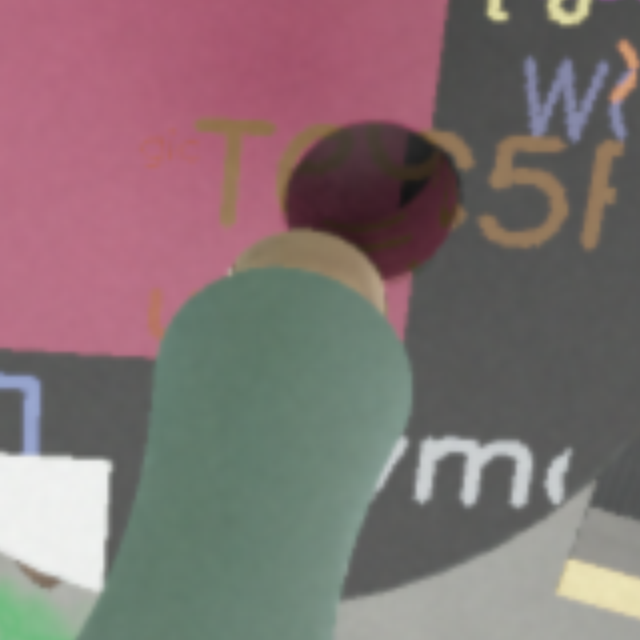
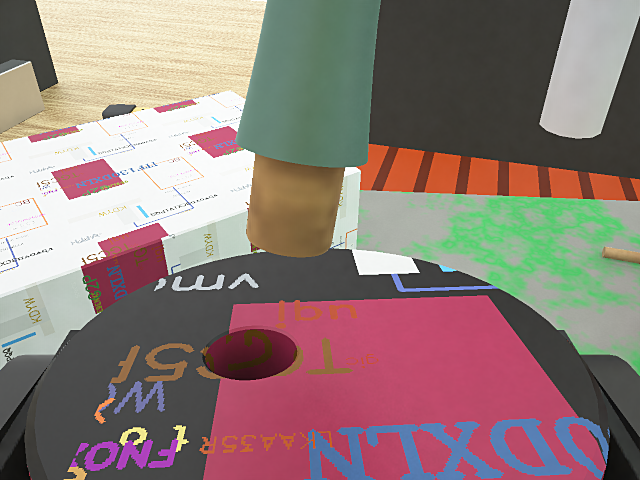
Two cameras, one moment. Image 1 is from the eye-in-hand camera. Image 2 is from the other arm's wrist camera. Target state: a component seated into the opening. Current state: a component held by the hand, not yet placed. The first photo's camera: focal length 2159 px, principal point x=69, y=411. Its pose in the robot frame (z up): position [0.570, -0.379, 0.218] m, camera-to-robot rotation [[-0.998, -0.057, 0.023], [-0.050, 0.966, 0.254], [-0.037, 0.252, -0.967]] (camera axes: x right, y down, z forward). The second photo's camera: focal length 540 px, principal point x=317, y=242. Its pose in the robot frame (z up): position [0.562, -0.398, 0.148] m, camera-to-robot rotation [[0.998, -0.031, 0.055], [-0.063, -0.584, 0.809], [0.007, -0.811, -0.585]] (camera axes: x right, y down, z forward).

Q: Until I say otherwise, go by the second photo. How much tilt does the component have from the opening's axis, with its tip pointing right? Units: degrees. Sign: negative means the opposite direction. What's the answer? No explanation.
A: -10
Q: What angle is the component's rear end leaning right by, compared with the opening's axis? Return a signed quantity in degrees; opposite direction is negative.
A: 10
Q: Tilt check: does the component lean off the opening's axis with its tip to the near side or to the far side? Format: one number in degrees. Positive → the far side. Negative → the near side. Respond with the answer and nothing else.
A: 0
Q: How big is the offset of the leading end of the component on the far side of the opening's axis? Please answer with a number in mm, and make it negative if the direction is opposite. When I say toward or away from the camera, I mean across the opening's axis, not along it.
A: 0.4
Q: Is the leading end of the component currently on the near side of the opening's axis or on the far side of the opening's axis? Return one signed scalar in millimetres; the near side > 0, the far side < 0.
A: -0.4
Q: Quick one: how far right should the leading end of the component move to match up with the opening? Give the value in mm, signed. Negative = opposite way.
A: -3.8
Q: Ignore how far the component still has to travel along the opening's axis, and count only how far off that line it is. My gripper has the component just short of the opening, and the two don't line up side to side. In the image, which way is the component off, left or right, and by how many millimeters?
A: Right, 3.8 mm
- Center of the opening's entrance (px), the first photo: x=371, y=205
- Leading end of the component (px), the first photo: x=304, y=303
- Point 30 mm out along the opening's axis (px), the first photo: x=431, y=511
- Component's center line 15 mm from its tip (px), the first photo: x=260, y=462
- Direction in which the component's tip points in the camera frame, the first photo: [0.21, -0.47, 0.86]
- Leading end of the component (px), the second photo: x=288, y=240
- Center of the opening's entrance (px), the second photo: x=251, y=350
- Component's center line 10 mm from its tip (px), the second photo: x=305, y=127
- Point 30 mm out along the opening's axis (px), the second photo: x=229, y=4
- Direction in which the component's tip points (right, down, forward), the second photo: [-0.16, 0.92, 0.35]
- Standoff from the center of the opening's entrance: 10.9 mm
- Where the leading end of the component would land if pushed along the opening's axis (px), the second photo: x=291, y=345
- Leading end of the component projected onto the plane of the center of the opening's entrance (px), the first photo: x=294, y=210
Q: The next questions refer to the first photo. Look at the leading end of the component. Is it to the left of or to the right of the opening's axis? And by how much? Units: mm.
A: Left, 3.8 mm
